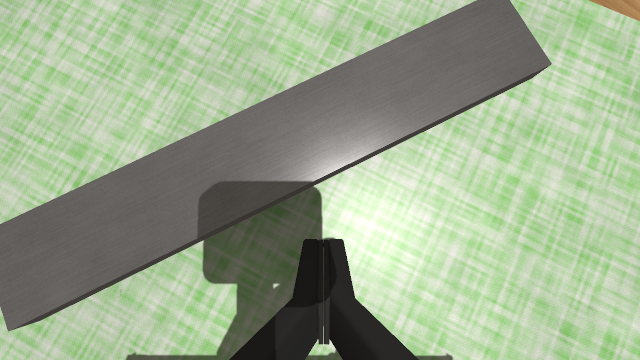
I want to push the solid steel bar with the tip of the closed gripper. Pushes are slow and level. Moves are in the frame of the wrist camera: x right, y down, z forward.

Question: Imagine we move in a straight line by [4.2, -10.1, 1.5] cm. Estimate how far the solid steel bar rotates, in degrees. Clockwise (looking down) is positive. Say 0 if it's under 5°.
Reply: -18

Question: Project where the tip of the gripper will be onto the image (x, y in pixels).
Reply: [411, 39]

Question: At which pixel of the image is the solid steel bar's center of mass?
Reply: [276, 150]
